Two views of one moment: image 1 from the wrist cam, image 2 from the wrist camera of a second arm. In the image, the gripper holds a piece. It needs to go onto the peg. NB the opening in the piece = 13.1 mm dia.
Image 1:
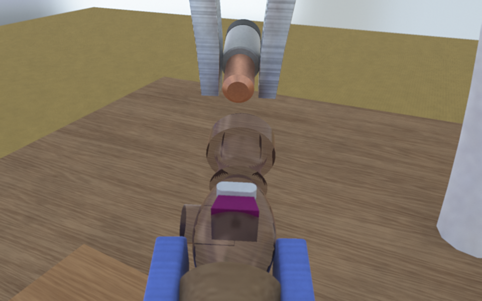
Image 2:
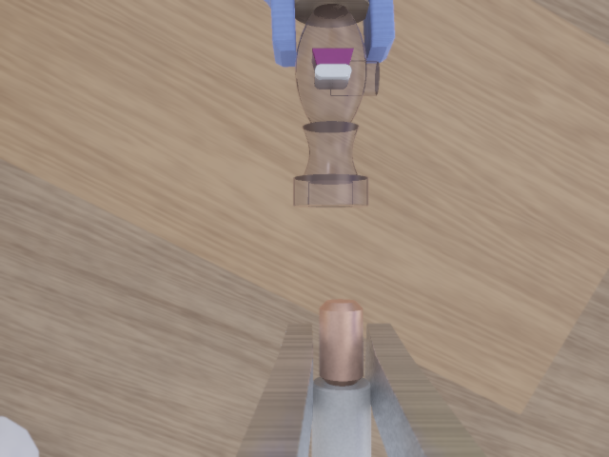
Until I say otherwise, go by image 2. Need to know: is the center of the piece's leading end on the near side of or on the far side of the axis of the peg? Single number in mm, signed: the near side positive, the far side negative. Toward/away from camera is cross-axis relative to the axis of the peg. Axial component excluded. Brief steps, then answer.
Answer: Image 2: leading end at [330, 206], peg at [341, 301]
Image 1: leading end at [241, 140], peg at [237, 91]
Let g be the gap along the axis, d the offset away from image 2's camera, and s the offset to the right in image 2
s ≈ -3.0 mm
In image 2 it looks 27.1 mm out along the axis: 0.99 g + 0.13 d = 27.1
In image 1 it looks 15.9 mm out along the axis: 0.49 g + 0.87 d = 15.9
Solving: g = 27.0 mm, d = 3.1 mm
=> -3.1
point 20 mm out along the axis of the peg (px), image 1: [234, 120]
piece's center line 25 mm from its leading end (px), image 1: [237, 193]
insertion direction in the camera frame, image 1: [0.04, -0.61, 0.79]
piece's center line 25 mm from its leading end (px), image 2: [330, 120]
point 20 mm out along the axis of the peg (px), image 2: [340, 230]
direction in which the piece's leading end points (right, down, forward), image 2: [0.00, 1.00, -0.01]
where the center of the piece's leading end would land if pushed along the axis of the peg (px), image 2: [330, 299]
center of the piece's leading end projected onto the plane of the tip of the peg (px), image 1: [244, 99]

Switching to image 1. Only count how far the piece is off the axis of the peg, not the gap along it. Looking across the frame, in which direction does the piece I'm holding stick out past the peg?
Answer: To the right.

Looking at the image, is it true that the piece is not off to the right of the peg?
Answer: No
